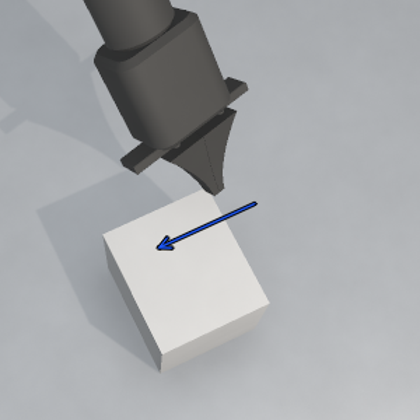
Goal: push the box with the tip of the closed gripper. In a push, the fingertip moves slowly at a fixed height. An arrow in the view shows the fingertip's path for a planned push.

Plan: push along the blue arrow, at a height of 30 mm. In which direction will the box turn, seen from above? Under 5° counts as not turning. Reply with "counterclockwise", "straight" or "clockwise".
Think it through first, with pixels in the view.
The push goes from (254, 203) to (159, 247).
In the view, it goes mostly left.
The center of mass is at (182, 284).
The push's line passes above the center of mass.
Pushing left, above the center of mass, turns it counterclockwise.
Answer: counterclockwise
